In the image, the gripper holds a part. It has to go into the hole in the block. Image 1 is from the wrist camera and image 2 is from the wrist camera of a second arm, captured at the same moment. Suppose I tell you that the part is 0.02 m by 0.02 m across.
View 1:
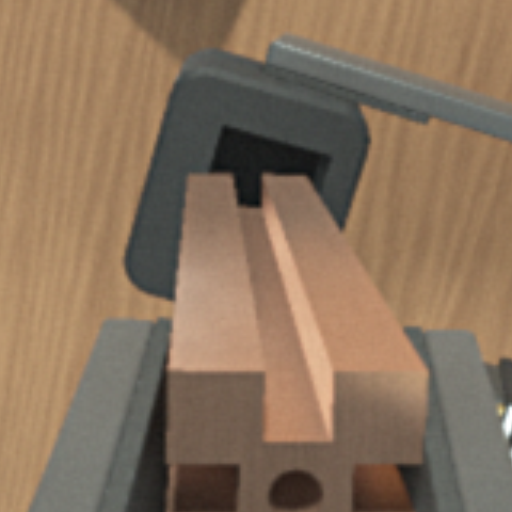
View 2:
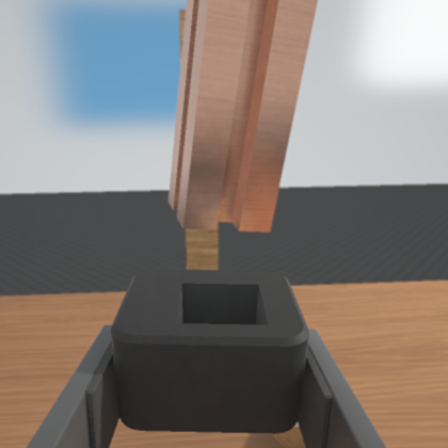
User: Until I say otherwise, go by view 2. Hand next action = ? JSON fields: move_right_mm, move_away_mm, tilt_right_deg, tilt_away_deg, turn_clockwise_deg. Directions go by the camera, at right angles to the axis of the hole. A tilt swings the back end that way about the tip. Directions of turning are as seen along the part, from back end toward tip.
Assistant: {"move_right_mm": 1.8, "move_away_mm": -2.0, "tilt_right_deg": -7, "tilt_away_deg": 1, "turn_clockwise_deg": 15}
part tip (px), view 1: (245, 232)
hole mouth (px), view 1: (261, 193)
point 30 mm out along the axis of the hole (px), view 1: (260, 239)
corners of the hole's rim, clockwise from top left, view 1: (222, 124), (332, 156), (299, 260), (191, 230)
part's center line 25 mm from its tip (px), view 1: (251, 262)
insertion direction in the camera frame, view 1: [-0.02, -0.23, 0.97]
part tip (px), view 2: (215, 215)
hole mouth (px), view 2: (221, 302)
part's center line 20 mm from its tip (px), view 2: (228, 128)
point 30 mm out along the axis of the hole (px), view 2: (224, 185)
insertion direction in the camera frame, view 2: [-0.01, 0.92, 0.40]
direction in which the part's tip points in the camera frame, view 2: [-0.13, 0.90, 0.42]
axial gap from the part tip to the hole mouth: 22.4 mm
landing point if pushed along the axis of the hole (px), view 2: (214, 298)
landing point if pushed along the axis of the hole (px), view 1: (248, 199)
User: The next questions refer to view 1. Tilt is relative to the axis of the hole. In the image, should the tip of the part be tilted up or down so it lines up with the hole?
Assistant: up
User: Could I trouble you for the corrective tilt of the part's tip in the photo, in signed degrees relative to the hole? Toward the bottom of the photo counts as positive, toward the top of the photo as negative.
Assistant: -6°
